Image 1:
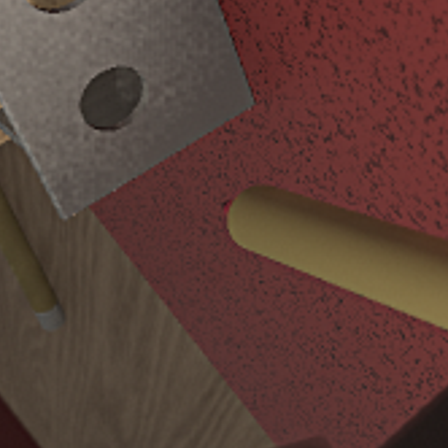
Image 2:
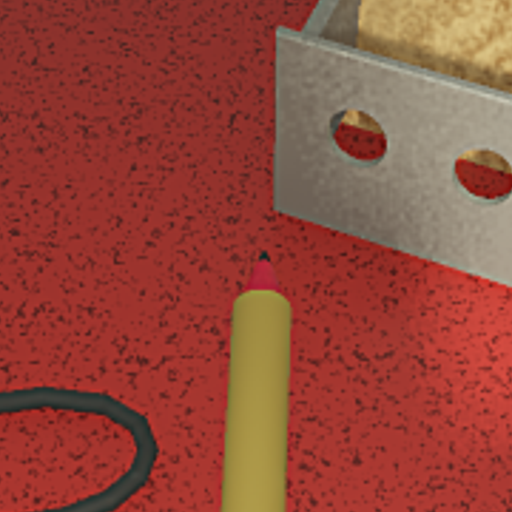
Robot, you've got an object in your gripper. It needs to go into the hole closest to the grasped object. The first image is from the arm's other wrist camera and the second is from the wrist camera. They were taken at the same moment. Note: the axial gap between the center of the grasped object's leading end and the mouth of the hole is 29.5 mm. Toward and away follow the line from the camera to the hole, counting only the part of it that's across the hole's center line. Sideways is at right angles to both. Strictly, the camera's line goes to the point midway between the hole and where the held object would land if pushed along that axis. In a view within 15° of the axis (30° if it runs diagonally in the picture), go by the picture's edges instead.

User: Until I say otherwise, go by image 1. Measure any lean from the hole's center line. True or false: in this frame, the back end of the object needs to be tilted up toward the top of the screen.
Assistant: False
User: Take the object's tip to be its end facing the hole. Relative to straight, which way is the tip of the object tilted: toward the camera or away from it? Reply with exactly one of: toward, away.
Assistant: away
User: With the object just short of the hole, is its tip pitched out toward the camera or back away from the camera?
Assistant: Back away from the camera
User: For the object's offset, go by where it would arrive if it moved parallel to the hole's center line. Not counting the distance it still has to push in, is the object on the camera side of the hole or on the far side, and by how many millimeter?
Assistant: On the far side, 3.9 mm.
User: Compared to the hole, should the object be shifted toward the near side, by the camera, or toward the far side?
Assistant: Toward the near side, 3.9 mm.
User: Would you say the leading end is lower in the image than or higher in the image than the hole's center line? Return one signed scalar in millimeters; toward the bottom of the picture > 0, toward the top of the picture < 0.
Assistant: 2.5
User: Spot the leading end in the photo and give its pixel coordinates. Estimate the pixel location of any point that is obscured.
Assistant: [225, 205]
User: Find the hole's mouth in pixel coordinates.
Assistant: [114, 99]
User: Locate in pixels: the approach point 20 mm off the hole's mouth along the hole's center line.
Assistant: [184, 151]
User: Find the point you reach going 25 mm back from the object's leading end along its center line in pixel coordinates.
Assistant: [305, 233]
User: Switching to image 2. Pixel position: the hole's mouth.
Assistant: [356, 139]
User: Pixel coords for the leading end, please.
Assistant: [264, 252]
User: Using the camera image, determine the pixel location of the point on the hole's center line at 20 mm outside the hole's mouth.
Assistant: [312, 222]
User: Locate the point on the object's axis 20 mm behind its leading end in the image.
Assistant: [260, 355]
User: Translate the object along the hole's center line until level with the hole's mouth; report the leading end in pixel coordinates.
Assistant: [331, 127]
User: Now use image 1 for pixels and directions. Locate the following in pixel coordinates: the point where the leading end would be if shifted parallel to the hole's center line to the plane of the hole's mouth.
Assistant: [120, 124]
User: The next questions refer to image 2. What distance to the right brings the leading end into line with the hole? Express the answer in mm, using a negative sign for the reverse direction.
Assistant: 4.5
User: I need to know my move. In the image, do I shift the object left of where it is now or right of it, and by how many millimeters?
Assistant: Right of it, 4.5 mm
